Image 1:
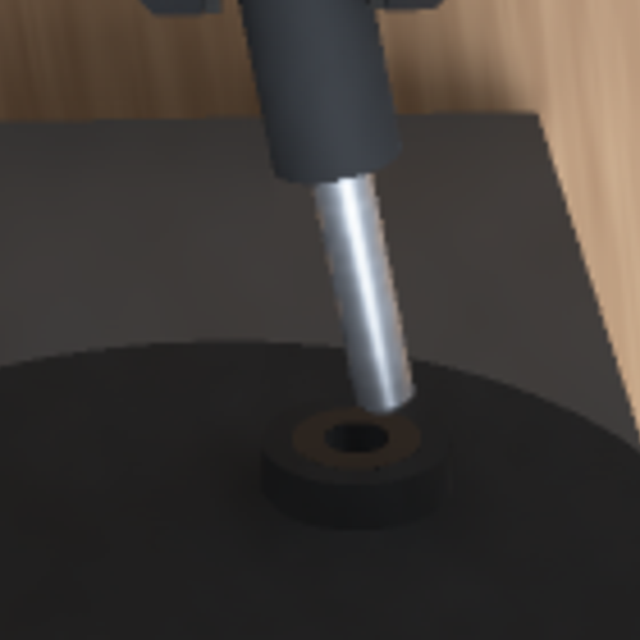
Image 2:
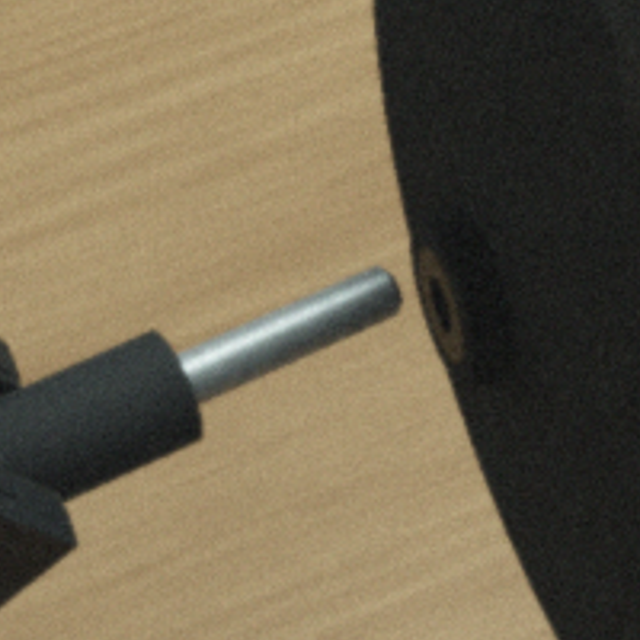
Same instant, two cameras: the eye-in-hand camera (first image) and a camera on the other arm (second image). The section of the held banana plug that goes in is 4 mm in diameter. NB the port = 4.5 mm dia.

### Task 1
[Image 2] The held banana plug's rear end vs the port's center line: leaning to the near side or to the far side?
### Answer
near side
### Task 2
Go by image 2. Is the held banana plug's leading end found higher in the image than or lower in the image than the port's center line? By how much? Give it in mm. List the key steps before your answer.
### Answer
Tip at (392, 287), port at (441, 305)
Gap along the axis ≈ 3.0 mm
Pushed straight in, it lands at (431, 276)
Its miss has a component of 30.4 px toward the top of the picture
Scale that way ≈ 13.72 px/mm
Offset = 30.4 / 13.72 = 2.2 mm
Answer: higher, 2.2 mm
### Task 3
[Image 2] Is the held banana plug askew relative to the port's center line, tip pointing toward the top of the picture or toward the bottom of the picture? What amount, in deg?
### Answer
up, 8°
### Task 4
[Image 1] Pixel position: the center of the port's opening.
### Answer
(356, 438)
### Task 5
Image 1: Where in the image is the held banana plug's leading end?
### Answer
(386, 403)
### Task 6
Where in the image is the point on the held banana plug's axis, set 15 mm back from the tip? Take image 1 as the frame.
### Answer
(345, 199)
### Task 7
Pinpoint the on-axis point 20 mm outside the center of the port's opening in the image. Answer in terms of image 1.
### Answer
(352, 162)
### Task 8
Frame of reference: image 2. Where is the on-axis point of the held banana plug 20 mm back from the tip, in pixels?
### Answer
(150, 396)
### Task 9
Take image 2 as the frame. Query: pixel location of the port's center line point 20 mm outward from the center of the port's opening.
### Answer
(181, 380)
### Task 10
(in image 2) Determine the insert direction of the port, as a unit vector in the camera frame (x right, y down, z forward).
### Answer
[0.95, -0.25, 0.18]
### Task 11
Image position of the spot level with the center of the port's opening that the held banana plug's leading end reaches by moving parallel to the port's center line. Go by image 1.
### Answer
(386, 444)
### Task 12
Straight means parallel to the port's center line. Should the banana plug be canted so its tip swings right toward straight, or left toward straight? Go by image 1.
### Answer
Left
